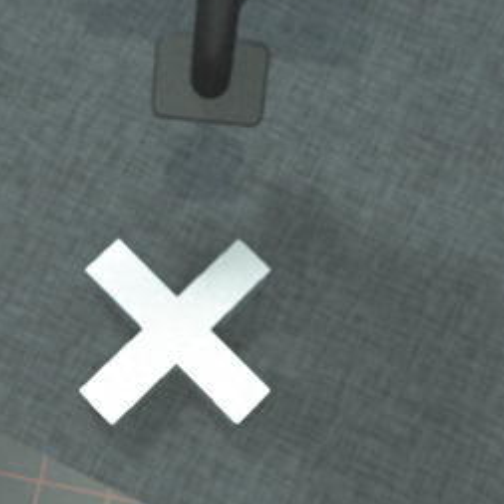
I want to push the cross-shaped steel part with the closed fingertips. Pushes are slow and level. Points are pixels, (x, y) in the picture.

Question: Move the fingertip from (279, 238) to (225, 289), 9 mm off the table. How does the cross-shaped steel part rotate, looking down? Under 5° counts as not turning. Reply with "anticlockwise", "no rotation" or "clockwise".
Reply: no rotation
